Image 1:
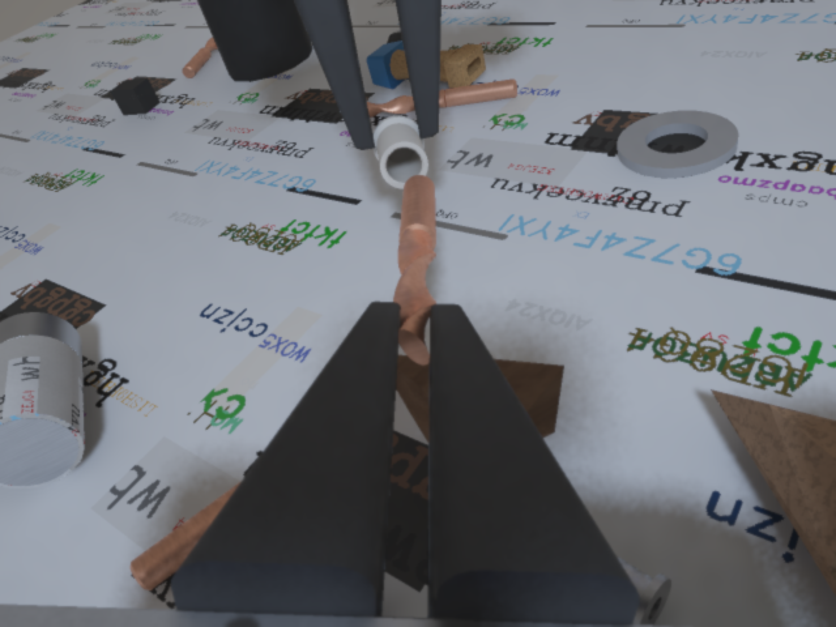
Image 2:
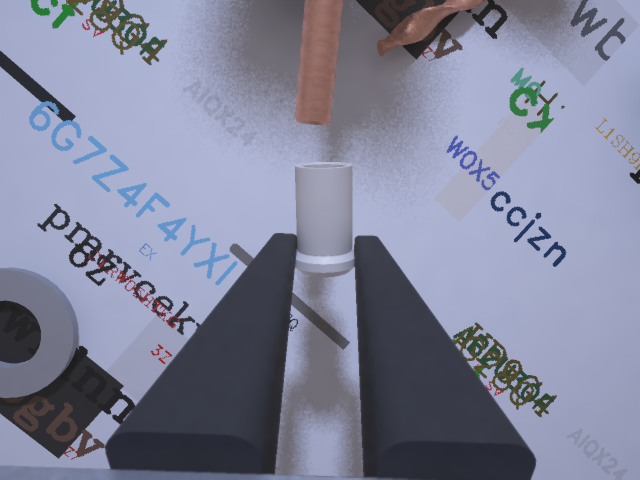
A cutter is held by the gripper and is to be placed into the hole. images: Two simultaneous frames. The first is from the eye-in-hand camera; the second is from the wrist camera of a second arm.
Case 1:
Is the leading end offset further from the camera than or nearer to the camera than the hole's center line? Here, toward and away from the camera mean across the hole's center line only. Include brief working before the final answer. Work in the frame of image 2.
Image 2: leading end at (312,123), hole at (323,165)
Image 1: leading end at (419,188), hole at (404,165)
Let g be the gap along the axis, d the offset away from image 2's camera, and s the offset to the right in image 2
s ≈ -2.9 mm
In image 2 it looks 11.2 mm out along the axis: 0.99 g + 0.12 d = 11.2
In image 1 it looks 8.0 mm out along the axis: 0.32 g + 0.95 d - 0.05 s = 8.0
Solving: g = 10.7 mm, d = 4.6 mm
So: Further
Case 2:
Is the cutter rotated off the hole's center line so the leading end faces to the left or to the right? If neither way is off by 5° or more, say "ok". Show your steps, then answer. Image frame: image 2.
Leading end at (312,123)
20 mm back along its center line: (319,46)
If it were straight, that would be at (310,45)
The difference has a component of 8.9 px to the right
At about 3.81 px/mm, that's 8.9 / 3.81 = 2.3 mm
Its tail end leans asin(2.3 / 20) = 7° that way, so its leading end points to the left
So: Left
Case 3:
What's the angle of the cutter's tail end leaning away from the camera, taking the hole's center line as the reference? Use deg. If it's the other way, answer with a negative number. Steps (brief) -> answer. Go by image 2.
If it were straight, the cutter would be seen about 88° from end-on
It's seen about 87° from end-on
Its tail end leans 88 - 87 = 1° nearer to the camera, so its leading end points further from the camera
So: -1
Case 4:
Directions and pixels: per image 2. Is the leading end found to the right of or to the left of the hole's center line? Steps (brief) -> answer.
Leading end at (312,123), hole at (323,165)
Gap along the axis ≈ 10.7 mm
Pushed straight in, it lands at (312,163)
Its miss has a component of 10.6 px to the left
Scale that way ≈ 3.65 px/mm
Offset = 10.6 / 3.65 = 2.9 mm
So: Left
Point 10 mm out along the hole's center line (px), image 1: (406,175)
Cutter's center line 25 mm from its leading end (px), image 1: (418,220)
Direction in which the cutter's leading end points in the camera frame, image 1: [0.01, -0.52, 0.86]
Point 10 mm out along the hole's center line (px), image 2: (323,127)
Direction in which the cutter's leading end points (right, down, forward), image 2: [-0.10, 0.96, 0.27]
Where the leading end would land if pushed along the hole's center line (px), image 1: (415,177)
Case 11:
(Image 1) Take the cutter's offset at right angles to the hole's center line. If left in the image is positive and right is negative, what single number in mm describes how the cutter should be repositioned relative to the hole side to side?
+2.6 mm
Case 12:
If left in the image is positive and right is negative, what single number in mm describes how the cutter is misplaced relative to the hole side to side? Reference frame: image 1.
-2.6 mm
